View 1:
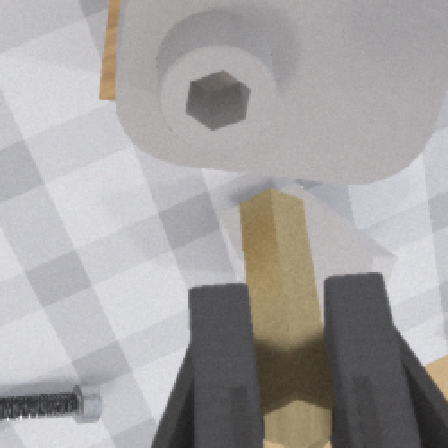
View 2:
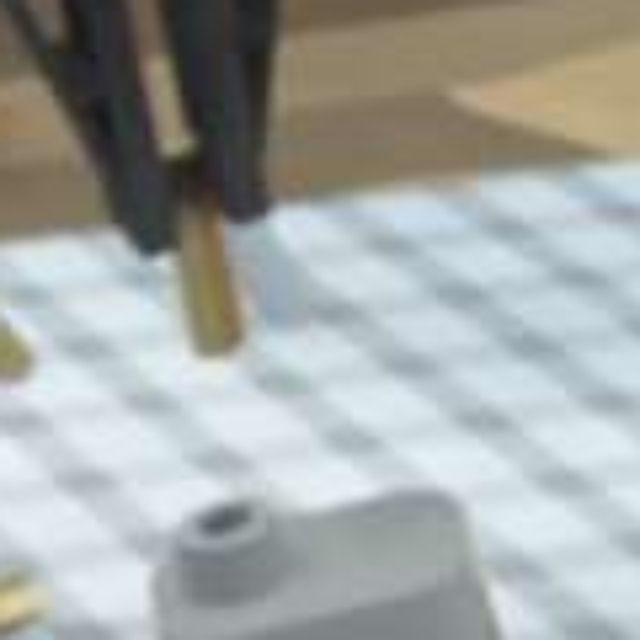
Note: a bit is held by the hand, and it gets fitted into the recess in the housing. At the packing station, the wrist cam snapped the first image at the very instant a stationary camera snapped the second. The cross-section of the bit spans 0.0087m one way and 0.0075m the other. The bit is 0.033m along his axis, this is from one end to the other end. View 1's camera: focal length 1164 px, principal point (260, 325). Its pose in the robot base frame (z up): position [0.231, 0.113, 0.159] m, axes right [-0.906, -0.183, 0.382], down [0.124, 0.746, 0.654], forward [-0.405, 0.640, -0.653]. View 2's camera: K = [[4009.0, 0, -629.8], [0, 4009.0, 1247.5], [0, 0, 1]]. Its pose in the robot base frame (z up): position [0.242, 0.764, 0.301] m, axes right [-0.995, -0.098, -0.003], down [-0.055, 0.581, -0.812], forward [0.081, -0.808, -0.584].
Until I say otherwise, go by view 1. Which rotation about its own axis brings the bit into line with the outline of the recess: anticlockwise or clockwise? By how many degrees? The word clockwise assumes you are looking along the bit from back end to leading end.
13 degrees clockwise
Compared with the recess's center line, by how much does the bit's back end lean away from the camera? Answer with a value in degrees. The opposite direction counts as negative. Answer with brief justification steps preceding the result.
If it were straight, the bit would be seen about 36° from end-on
It's seen about 39° from end-on
Its back end leans 39 - 36 = 3° further from the camera, so its leading end points nearer to the camera
Final answer: 3
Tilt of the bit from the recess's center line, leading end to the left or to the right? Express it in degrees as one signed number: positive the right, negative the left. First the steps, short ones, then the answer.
Leading end at (270, 213)
30 mm back along its center line: (294, 401)
If it were straight, that would be at (295, 390)
The difference has a component of 2.0 px to the left
At about 9.99 px/mm, that's 2.0 / 9.99 = 0.2 mm
Its back end leans asin(0.2 / 30) = 0° that way
Final answer: 0
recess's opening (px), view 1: (217, 101)
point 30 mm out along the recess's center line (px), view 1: (230, 233)
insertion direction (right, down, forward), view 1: [-0.08, -0.66, 0.75]
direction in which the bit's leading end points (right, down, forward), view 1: [-0.07, -0.70, 0.71]
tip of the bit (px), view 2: (218, 349)
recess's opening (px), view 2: (223, 521)
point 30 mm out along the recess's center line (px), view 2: (182, 343)
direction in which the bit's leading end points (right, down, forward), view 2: [0.31, 0.76, 0.57]
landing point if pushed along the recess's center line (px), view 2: (254, 509)
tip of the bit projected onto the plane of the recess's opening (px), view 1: (254, 97)
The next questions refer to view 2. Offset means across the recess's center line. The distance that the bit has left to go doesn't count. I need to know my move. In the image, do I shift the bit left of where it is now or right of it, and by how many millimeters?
Left of it, 4.9 mm
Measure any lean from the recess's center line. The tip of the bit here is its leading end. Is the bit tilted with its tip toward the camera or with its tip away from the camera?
It's tilted 3° with its tip away from the camera.
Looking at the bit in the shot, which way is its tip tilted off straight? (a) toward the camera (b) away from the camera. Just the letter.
b
